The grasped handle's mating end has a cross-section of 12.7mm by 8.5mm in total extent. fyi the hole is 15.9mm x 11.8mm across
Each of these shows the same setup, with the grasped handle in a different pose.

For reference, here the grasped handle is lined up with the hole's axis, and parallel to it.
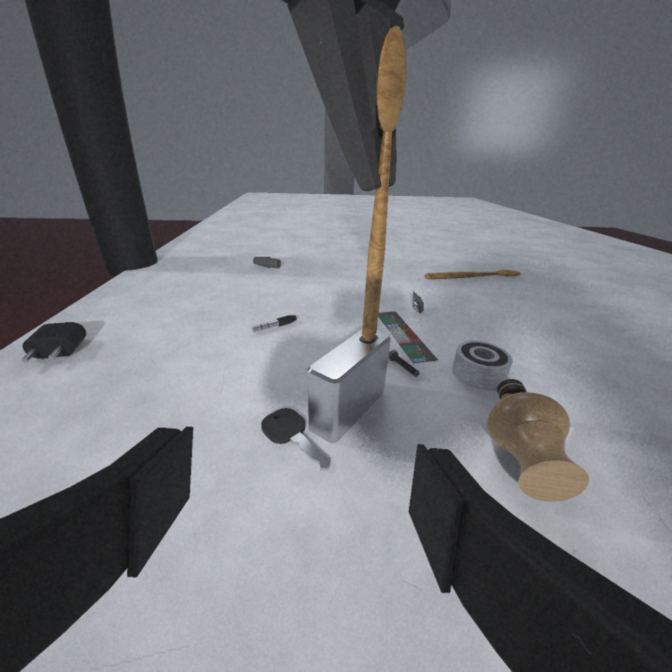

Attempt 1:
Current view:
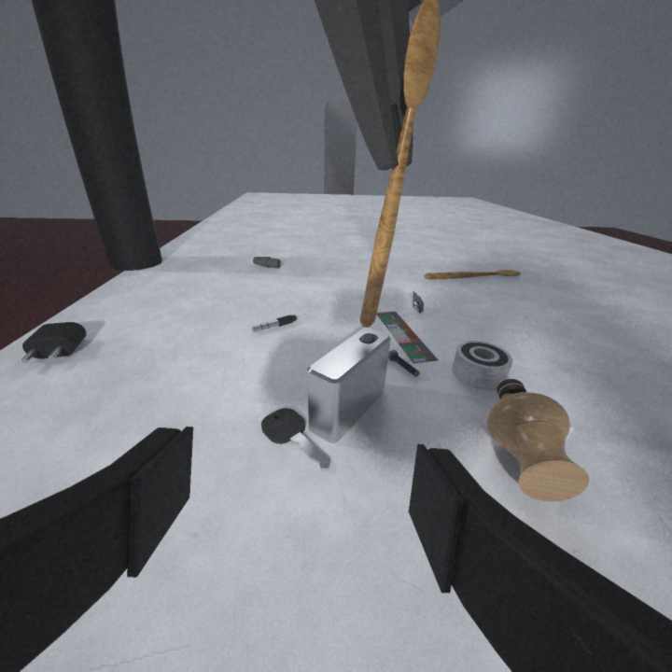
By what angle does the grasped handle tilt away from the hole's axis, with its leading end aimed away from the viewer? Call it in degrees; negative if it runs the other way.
-2

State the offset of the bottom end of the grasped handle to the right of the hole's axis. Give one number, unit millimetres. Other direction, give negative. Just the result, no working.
-2.5

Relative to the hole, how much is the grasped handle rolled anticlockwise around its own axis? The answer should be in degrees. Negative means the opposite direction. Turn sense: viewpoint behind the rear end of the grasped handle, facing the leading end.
-5

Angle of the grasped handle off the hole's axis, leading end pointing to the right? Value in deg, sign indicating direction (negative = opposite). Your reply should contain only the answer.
-6

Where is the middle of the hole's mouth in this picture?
[368, 338]

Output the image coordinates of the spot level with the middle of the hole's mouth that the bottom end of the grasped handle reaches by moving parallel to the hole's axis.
[365, 339]

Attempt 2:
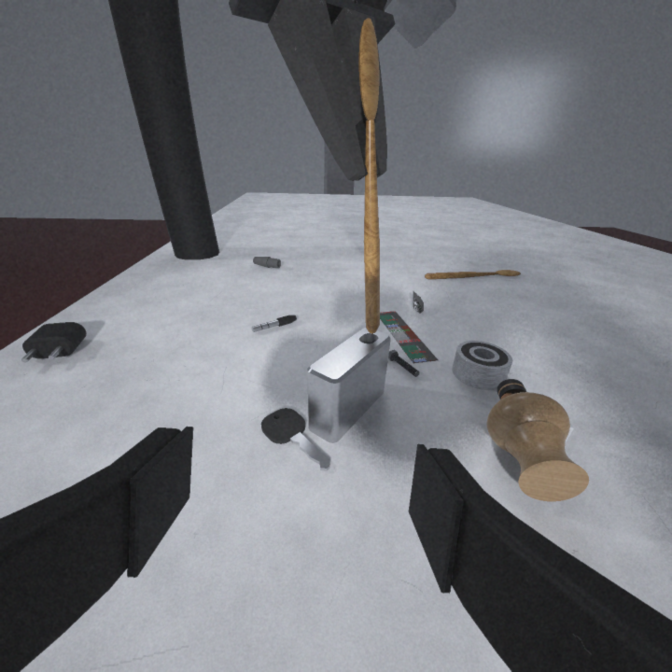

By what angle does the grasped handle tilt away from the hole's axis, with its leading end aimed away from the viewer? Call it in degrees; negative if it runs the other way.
-3

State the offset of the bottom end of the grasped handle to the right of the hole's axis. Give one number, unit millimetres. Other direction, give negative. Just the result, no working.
+2.5

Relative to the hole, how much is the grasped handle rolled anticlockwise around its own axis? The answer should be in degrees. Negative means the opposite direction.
+13

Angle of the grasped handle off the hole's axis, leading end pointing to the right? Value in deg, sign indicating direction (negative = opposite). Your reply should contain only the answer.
+6

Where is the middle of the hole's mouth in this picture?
[368, 338]

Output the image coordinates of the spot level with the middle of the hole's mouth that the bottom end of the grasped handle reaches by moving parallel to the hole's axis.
[372, 338]

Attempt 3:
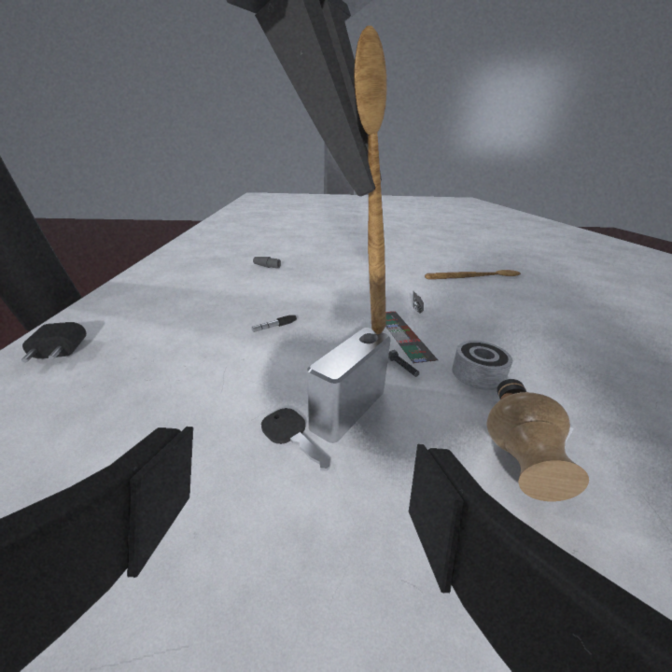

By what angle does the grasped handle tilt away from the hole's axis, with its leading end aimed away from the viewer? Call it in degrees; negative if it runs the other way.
+6

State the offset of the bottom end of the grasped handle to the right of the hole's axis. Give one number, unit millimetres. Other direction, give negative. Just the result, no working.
+6.9

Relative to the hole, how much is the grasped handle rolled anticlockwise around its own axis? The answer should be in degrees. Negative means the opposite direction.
-1

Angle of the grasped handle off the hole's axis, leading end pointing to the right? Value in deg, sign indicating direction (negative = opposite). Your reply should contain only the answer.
+7

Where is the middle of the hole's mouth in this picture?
[368, 338]

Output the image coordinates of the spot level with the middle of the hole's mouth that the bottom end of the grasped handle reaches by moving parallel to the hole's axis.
[378, 332]

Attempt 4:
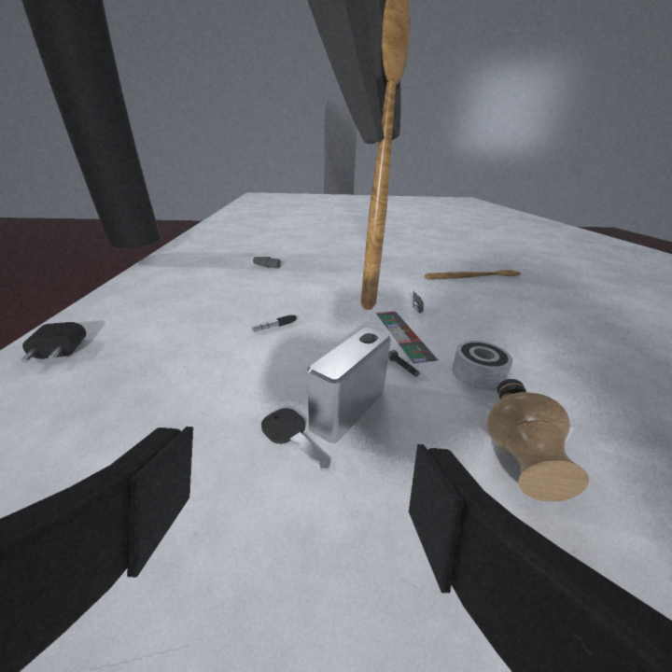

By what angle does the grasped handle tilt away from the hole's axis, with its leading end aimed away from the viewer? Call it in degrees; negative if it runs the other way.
-10

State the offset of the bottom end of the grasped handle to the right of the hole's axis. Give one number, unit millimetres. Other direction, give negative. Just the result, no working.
-2.4

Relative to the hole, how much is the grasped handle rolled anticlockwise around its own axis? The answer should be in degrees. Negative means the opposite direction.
-1

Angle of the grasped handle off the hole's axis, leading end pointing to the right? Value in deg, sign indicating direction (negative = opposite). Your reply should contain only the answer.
-1

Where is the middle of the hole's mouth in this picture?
[368, 338]

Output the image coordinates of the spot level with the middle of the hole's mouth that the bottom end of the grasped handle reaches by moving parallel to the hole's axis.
[365, 341]

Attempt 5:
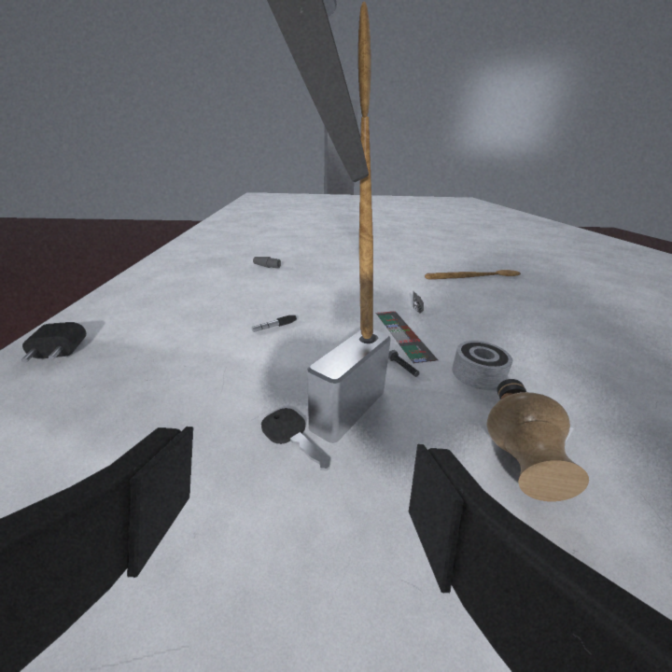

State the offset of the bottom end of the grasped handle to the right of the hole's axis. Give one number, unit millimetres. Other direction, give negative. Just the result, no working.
-1.4

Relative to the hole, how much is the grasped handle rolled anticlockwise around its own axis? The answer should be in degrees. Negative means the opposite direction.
+31

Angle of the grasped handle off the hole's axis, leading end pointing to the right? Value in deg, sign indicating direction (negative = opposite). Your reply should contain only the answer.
+5

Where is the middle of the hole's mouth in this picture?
[368, 338]

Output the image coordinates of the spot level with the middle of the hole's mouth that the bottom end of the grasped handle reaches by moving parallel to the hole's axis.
[366, 343]

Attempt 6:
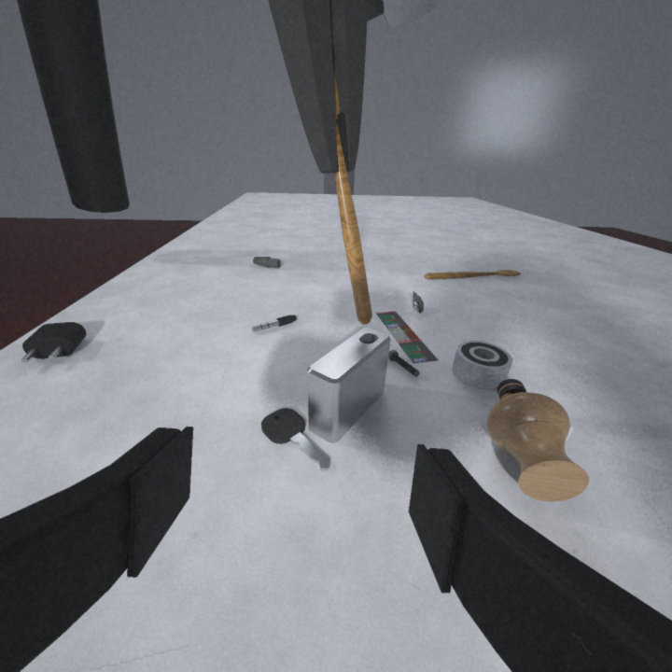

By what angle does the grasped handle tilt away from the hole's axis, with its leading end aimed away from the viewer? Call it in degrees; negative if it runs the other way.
-8

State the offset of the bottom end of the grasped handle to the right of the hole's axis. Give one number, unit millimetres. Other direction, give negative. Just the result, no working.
-3.0

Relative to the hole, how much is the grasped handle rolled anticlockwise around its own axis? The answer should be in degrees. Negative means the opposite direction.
0

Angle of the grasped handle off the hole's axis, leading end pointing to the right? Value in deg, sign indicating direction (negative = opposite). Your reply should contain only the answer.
+14

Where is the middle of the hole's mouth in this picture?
[368, 338]

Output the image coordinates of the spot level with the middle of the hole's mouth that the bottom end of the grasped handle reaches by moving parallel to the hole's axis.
[364, 335]

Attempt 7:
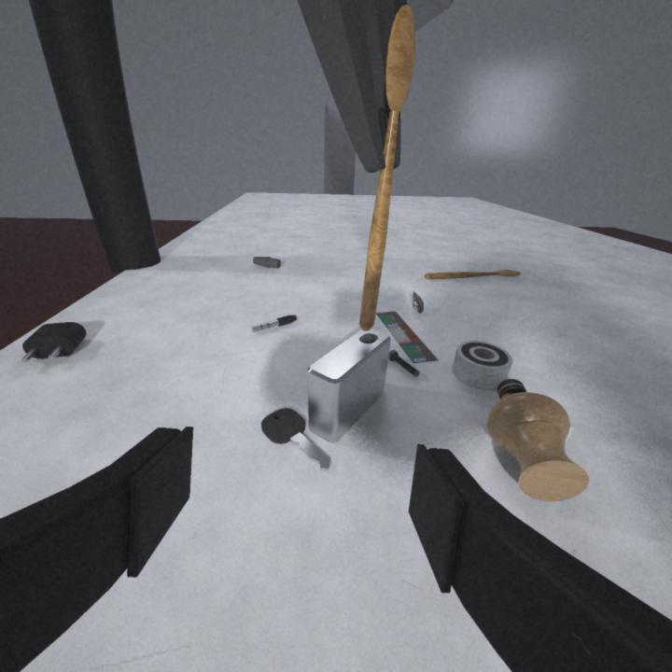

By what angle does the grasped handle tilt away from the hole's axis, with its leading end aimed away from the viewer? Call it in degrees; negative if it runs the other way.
-4

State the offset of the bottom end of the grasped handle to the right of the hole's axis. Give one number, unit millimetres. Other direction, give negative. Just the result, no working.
-2.5

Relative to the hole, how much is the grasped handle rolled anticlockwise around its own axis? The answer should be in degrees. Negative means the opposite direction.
0

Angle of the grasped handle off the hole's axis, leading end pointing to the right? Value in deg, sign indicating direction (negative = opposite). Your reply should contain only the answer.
-2

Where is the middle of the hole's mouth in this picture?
[368, 338]

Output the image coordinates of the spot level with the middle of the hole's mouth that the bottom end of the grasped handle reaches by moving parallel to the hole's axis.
[365, 341]
